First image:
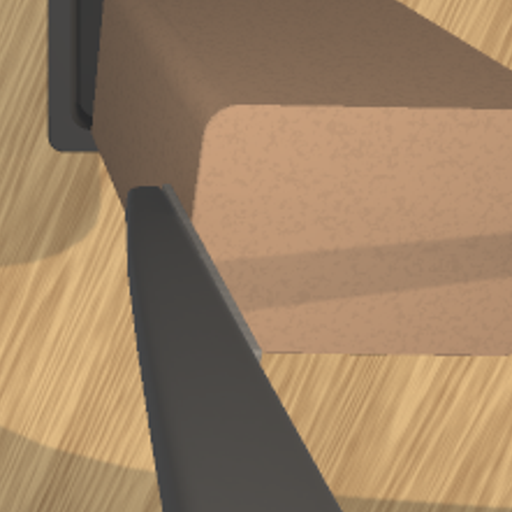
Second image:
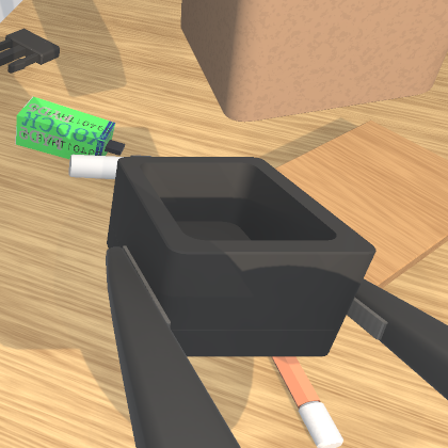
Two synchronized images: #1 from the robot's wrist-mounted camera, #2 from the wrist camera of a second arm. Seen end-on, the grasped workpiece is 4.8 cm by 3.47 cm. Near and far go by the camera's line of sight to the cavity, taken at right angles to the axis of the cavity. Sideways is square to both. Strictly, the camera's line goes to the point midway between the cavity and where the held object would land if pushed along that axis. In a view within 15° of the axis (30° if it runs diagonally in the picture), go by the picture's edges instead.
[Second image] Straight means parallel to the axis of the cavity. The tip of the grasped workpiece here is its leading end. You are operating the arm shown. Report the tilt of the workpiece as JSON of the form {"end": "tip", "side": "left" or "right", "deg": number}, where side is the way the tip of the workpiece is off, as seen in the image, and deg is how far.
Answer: {"end": "tip", "side": "right", "deg": 4.8}
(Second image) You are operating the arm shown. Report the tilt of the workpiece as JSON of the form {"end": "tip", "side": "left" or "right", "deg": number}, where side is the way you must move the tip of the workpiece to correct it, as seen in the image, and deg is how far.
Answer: {"end": "tip", "side": "left", "deg": 4.8}
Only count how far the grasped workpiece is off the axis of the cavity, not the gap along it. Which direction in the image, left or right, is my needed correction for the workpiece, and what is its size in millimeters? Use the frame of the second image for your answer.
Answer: Left, 4.4 mm
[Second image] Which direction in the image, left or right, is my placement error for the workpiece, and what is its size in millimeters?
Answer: Right, 4.4 mm
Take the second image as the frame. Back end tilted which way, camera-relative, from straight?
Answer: Toward the camera.
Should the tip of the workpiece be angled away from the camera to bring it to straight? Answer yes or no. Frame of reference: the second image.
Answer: no
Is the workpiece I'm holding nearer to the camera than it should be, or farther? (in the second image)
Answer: It's nearer than it should be.
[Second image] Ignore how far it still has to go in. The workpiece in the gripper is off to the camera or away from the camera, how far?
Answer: To the camera, 7.4 mm.
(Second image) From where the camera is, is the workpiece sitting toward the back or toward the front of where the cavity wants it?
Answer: front
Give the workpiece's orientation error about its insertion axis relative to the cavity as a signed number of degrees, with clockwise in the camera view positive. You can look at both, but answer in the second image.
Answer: 4.5°
